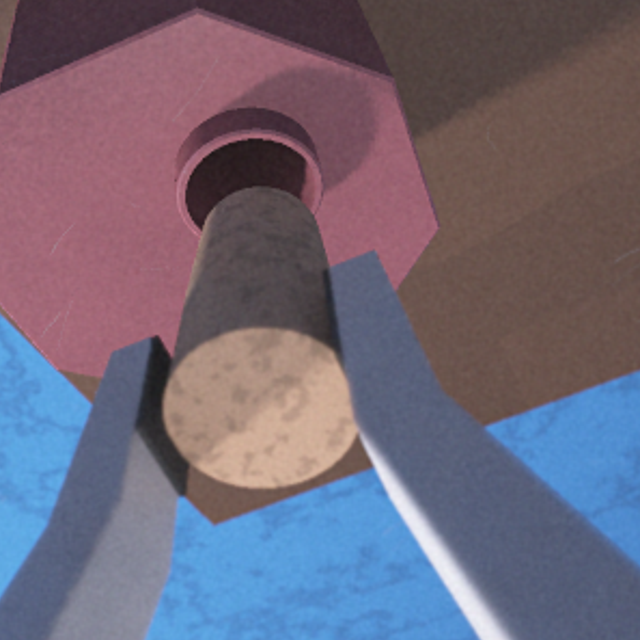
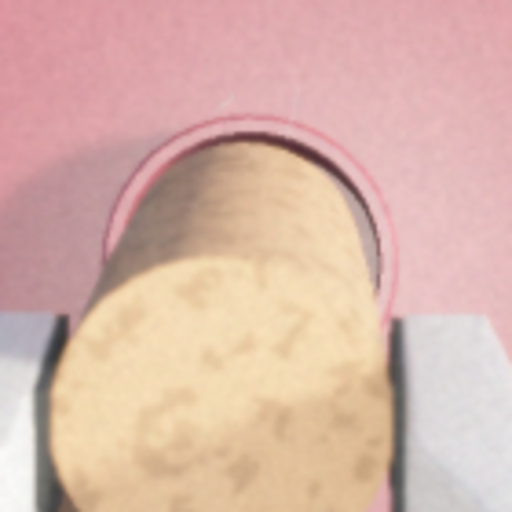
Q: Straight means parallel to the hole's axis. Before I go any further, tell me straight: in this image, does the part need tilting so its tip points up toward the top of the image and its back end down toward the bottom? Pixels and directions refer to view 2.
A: No

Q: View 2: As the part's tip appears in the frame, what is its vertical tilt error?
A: Tip tilted up

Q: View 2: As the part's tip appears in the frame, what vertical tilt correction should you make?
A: Tip tilted down
